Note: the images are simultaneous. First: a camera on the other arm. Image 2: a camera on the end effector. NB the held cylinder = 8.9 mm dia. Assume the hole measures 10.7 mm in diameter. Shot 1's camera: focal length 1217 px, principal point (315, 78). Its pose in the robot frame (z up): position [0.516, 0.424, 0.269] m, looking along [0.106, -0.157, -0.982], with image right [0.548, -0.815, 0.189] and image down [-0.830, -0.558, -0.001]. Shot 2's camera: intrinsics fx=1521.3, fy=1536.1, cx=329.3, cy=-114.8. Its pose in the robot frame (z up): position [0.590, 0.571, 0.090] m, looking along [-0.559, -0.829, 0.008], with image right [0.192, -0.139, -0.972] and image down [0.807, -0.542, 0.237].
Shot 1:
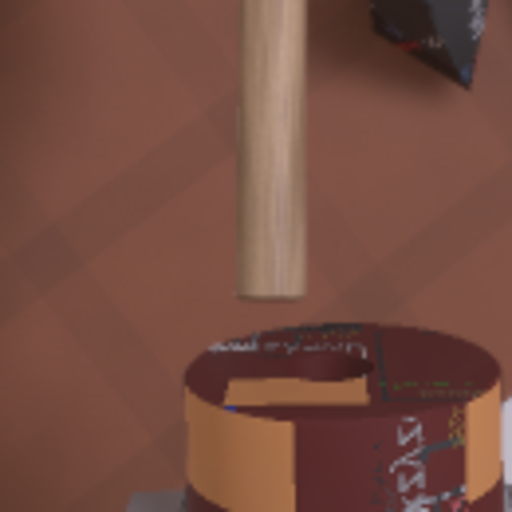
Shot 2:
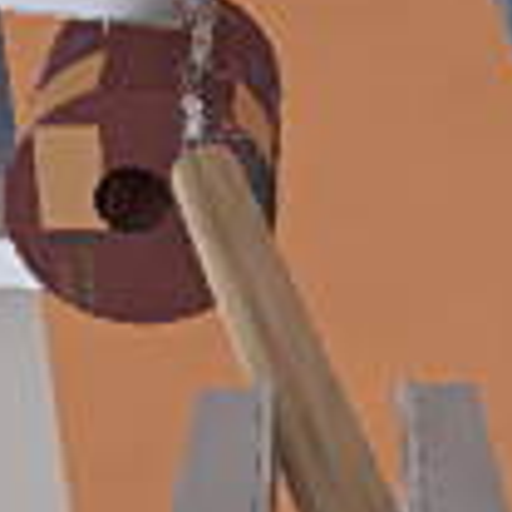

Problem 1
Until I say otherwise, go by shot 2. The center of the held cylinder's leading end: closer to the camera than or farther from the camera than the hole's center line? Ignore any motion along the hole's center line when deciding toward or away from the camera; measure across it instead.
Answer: Closer

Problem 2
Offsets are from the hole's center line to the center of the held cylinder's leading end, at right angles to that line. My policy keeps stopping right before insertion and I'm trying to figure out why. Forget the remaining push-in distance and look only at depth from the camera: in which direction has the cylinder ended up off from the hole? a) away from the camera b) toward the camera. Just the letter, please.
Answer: b

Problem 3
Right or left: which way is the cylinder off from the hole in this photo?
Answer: It's off to the right.

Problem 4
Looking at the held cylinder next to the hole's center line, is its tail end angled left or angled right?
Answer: Right

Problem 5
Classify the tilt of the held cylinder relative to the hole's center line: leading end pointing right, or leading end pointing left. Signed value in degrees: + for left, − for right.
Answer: +16

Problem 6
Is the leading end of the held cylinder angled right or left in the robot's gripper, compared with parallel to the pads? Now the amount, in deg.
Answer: 16° left
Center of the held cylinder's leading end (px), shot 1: (270, 300)
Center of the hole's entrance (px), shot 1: (329, 367)
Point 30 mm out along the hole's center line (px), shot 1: (323, 115)
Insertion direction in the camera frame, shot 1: [0.02, 1.00, 0.07]
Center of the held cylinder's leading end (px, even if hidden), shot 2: (204, 172)
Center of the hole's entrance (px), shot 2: (132, 200)
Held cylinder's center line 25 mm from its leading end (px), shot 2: (251, 283)
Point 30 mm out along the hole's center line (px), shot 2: (103, 339)
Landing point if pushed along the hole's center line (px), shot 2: (207, 150)
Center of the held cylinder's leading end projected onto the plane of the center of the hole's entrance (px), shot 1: (271, 343)

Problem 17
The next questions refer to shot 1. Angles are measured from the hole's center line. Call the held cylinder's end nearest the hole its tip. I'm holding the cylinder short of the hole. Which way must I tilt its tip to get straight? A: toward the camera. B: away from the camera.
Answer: B

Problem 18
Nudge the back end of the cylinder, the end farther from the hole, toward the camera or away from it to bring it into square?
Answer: Toward the camera
